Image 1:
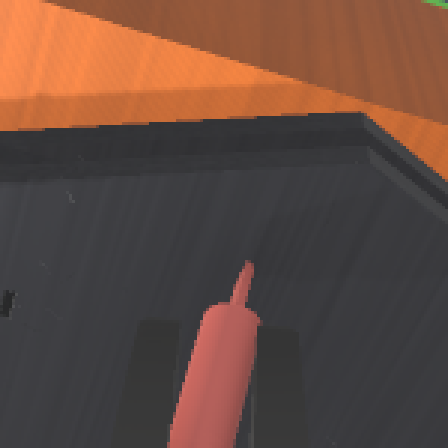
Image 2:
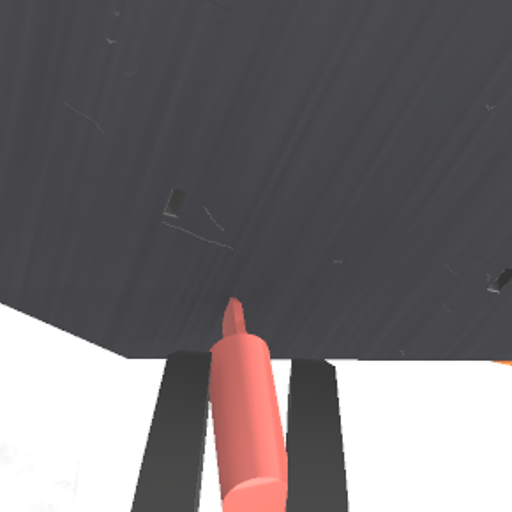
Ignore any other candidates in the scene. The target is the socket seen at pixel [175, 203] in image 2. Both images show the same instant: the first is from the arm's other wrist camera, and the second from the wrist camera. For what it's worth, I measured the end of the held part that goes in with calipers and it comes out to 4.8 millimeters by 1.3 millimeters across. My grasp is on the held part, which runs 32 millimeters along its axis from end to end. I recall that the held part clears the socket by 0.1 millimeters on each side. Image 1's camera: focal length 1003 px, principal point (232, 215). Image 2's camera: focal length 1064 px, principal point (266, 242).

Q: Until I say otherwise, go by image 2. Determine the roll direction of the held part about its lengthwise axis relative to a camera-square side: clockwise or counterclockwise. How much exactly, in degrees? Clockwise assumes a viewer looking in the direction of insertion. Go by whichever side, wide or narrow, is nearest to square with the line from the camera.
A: Clockwise, 23°
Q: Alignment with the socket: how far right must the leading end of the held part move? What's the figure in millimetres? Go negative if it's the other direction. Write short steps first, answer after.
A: Tip at (230, 305), socket at (175, 203)
Gap along the axis ≈ 0.6 mm
Pushed straight in, it lands at (230, 302)
Its miss has a component of 66.6 px right
Scale that way ≈ 7.89 px/mm
Offset = 66.6 / 7.89 = 8.4 mm
=> -8.4
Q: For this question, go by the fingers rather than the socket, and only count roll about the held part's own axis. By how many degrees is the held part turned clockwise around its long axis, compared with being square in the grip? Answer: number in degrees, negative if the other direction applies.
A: +15
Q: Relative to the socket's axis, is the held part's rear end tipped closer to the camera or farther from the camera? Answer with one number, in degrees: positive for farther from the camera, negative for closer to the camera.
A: -14
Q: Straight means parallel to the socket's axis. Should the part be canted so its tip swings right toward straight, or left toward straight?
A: Right
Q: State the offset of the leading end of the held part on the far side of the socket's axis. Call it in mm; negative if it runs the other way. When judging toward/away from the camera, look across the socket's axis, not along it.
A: +20.1
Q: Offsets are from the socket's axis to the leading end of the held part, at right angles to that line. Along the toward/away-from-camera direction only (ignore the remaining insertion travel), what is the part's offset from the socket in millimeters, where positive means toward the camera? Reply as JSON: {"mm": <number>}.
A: {"mm": -20.1}
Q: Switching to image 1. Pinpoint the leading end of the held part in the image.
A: (246, 268)
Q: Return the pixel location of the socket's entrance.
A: (283, 375)
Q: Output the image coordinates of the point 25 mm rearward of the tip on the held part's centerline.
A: (206, 419)
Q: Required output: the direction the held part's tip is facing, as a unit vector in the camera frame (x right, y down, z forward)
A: [0.21, -0.72, 0.66]
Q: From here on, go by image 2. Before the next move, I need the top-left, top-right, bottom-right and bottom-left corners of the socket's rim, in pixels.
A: (173, 189), (186, 192), (176, 216), (164, 213)
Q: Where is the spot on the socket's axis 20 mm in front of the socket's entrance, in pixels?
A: (154, 347)
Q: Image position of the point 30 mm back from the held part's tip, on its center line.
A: (255, 487)
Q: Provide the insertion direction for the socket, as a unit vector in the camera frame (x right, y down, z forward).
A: [0.06, -0.80, 0.59]
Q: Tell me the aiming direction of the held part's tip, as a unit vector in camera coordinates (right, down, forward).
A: [-0.12, -0.64, 0.76]
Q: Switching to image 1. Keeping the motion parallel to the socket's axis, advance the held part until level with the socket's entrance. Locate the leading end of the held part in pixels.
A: (246, 265)
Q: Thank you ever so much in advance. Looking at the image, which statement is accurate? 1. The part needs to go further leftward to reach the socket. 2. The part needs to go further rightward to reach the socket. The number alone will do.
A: 2
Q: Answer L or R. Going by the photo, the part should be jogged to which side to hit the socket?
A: R
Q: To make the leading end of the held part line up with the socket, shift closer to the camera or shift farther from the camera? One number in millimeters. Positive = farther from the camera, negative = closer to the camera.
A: +21.2
